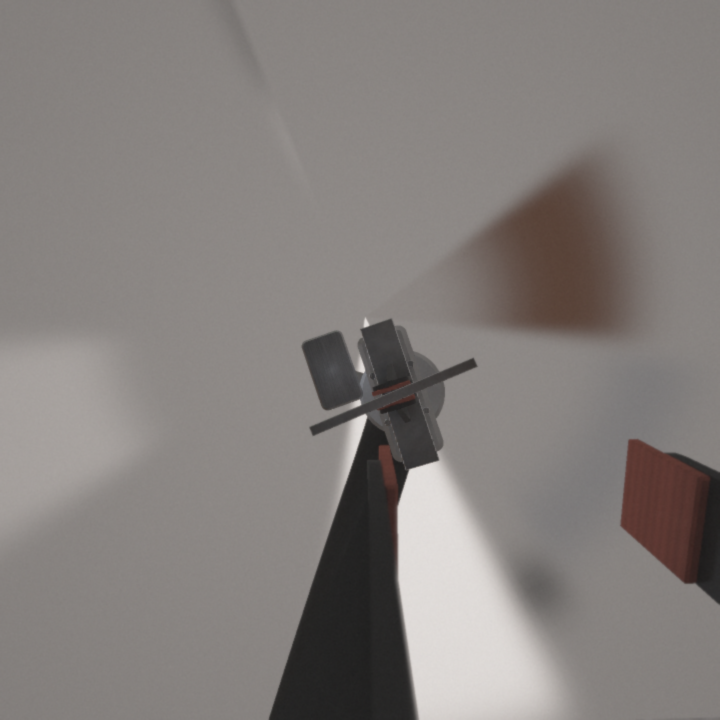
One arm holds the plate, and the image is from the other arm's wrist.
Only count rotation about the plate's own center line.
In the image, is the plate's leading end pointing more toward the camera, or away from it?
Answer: Toward

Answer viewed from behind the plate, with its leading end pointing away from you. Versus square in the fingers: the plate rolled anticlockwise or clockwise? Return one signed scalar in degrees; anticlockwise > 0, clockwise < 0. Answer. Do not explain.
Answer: -5

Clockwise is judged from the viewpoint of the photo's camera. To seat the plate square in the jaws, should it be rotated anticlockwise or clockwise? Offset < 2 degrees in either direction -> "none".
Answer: Clockwise

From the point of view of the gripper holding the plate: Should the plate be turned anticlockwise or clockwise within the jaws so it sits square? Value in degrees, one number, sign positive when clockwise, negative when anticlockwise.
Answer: -5
